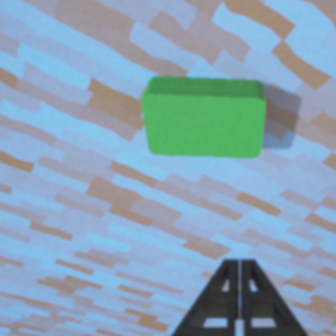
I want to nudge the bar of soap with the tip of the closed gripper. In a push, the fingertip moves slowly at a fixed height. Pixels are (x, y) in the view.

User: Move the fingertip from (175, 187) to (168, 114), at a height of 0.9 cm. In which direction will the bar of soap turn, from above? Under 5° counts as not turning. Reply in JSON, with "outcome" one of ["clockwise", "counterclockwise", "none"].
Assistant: {"outcome": "clockwise"}
